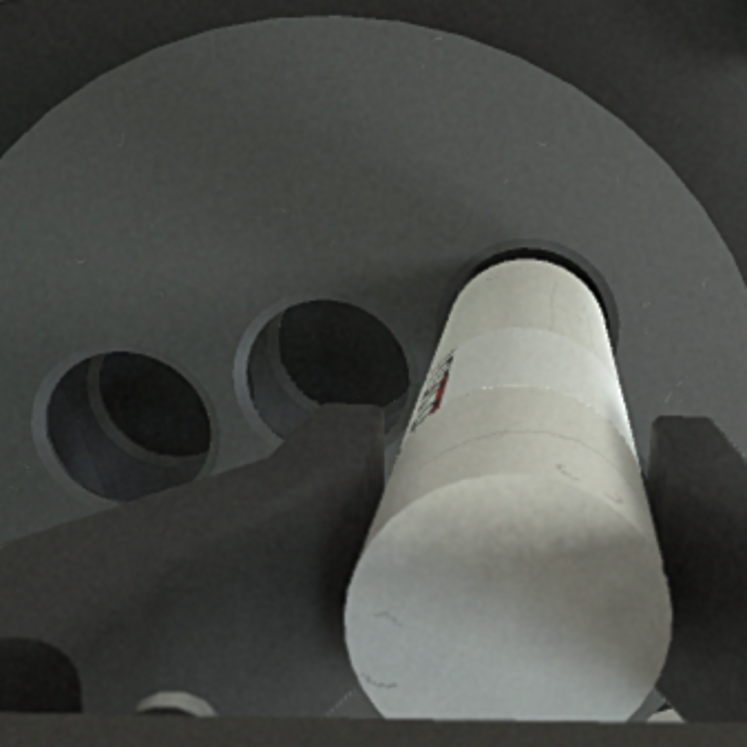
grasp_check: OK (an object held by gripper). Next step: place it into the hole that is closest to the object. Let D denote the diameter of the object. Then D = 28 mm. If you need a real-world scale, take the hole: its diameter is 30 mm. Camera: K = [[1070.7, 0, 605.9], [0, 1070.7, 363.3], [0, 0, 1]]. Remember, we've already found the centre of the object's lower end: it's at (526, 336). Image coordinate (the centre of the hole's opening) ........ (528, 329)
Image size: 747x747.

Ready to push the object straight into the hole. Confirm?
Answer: Yes. It's lined up and straight, so push it straight in.
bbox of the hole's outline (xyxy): [447, 249, 608, 405]
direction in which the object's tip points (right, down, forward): [-0.06, -0.27, 0.96]
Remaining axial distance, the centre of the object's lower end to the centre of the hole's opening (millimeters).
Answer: Can't tell exactly when looking along the axis: probably 0 to 17 mm. A look from the side would settle it.
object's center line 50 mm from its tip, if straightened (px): (523, 427)
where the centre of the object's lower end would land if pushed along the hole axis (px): (527, 327)
